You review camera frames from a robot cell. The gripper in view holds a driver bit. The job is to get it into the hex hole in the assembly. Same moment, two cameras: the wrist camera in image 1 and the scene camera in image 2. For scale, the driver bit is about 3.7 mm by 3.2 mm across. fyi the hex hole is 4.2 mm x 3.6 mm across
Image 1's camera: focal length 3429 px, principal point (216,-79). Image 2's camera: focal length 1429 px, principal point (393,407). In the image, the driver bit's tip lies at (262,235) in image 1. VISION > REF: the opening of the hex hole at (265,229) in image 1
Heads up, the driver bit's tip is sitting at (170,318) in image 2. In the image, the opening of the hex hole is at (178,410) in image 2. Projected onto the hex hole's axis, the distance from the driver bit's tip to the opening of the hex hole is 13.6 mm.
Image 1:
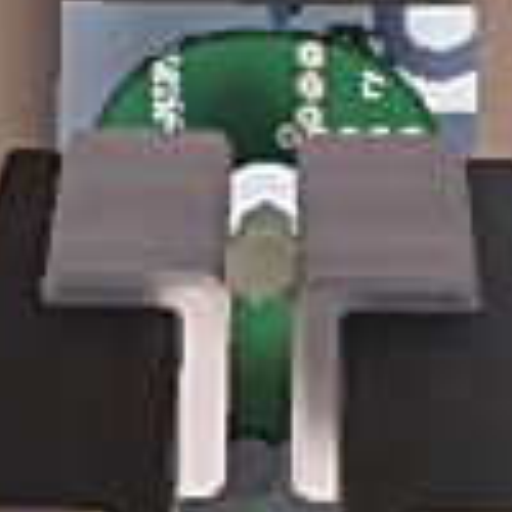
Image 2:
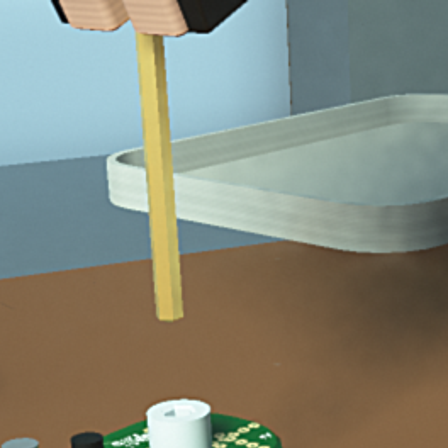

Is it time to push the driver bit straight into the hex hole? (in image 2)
Yes. It's lined up and straight, so push it straight in.
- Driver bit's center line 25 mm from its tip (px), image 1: (262,245)
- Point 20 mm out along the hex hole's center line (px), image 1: (265,236)
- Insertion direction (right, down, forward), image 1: [0.02, 0.07, 1.00]
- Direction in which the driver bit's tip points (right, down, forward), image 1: [0.01, 0.07, 1.00]
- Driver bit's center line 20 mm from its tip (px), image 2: (159,173)
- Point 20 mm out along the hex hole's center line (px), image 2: (167,273)
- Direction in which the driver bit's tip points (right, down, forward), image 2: [0.01, 0.93, 0.36]
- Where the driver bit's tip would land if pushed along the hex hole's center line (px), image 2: (177,410)
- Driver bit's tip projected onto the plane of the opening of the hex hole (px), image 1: (263,230)
